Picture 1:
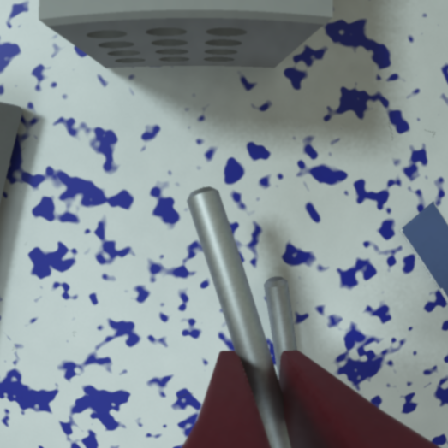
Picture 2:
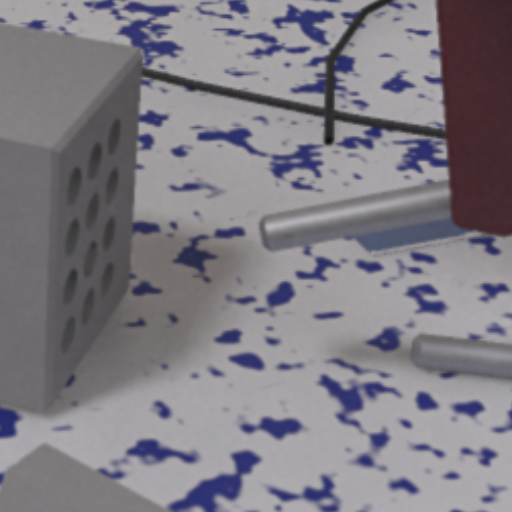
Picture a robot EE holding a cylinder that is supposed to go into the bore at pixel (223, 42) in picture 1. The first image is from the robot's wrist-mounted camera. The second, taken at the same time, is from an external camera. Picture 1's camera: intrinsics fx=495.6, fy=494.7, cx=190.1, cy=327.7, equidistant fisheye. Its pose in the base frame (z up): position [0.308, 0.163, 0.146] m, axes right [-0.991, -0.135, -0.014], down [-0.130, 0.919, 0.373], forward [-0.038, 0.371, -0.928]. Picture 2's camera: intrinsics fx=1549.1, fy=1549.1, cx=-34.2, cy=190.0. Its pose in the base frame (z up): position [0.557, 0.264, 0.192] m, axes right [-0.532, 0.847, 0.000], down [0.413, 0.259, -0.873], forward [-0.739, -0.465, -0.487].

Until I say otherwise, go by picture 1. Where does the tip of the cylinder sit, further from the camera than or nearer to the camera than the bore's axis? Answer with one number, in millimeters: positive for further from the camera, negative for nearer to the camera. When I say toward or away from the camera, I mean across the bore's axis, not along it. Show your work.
Picture 1: tip at (200, 190), bore at (223, 42)
Picture 2: tip at (260, 235), bore at (111, 186)
Let g be the gap along the axis, d the offset away from picture 1's camera, and s the offset to the right in picture 1
s ≈ -4.7 mm
In picture 1 it looks 32.2 mm out along the axis: 0.98 g + 0.19 d = 32.2
In picture 2 it looks 3.3 mm across the axis (down is positive): 0.85 d - 0.53 s = 3.3
Solving: g = 32.7 mm, d = 1.0 mm
So: 1.0
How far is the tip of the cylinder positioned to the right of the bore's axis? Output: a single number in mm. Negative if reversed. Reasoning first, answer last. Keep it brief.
Tip at (200, 190), bore at (223, 42)
Gap along the axis ≈ 32.7 mm
Pushed straight in, it lands at (201, 43)
Its miss has a component of 22.4 px to the left
Scale that way ≈ 4.73 px/mm
Offset = 22.4 / 4.73 = 4.7 mm
So: -4.7
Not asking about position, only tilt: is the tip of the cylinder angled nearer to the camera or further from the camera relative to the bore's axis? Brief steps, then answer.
If it were straight, the cylinder would be seen about 96° from end-on
It's seen about 80° from end-on
Its rear end leans 96 - 80 = 16° nearer to the camera, so its tip points further from the camera
So: further
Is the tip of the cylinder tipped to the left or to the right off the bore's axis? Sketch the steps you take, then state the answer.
Tip at (200, 190)
50 mm back along its center line: (268, 405)
If it were straight, that would be at (199, 392)
The difference has a component of 66.7 px to the right
At about 4.2 px/mm, that's 66.7 / 4.2 = 15.9 mm
Its rear end leans asin(15.9 / 50) = 19° that way, so its tip points to the left
So: left
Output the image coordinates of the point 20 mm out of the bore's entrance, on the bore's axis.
(223, 133)
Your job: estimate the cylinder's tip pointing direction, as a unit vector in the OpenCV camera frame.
[-0.31, -0.95, -0.08]
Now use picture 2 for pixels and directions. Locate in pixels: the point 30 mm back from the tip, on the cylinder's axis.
(416, 204)
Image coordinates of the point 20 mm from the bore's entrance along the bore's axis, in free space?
(205, 206)
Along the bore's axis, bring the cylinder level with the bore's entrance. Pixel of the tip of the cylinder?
(103, 201)
